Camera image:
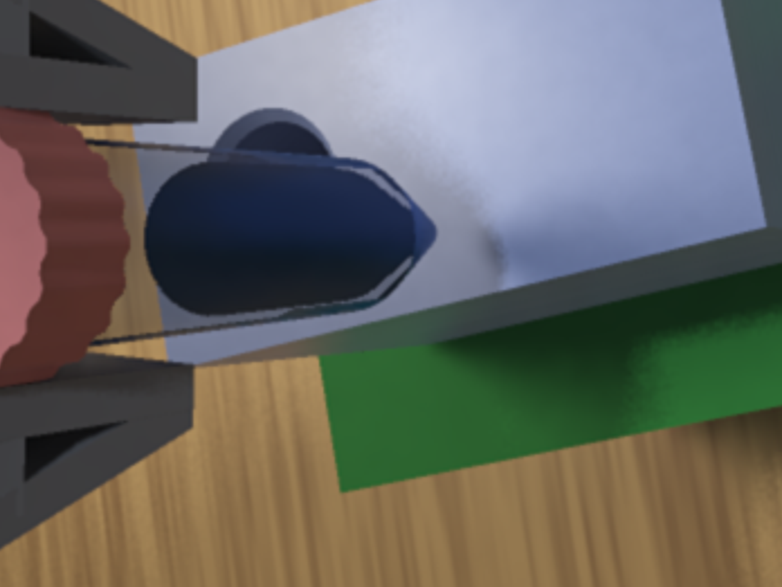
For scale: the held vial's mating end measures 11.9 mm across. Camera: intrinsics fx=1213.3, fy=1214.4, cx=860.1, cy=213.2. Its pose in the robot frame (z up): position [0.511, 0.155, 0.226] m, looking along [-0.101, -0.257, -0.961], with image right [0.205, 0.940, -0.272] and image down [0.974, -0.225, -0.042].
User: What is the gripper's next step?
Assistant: Swing the held vial's rear end 2 deg toward the top of the picture and 5 deg to the far side, pivoting on its tip. Move the held vial 2.9 mm toward the top of the picture and 20.7 mm to the far side. Then guide it straight in.
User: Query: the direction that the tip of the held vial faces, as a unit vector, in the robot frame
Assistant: [-0.06, -0.07, -1.00]
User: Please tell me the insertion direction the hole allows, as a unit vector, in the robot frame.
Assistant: [0.00, 0.00, -1.00]
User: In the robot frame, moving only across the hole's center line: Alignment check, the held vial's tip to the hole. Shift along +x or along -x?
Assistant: -x
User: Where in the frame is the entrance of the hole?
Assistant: [268, 190]
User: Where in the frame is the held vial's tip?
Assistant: [421, 232]
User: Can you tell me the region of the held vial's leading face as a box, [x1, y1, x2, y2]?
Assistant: [405, 215, 436, 250]
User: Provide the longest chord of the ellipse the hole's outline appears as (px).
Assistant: 142
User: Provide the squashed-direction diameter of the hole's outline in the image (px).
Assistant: 117
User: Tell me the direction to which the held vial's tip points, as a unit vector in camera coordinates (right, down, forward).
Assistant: [0.19, 0.00, 0.98]
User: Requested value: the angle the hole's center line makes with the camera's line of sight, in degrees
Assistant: 42
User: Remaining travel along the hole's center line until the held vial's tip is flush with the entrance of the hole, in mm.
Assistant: 5.2 mm
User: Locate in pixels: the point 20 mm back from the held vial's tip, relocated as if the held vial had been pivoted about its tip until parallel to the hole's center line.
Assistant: [243, 225]
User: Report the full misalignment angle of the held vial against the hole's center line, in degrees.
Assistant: 5
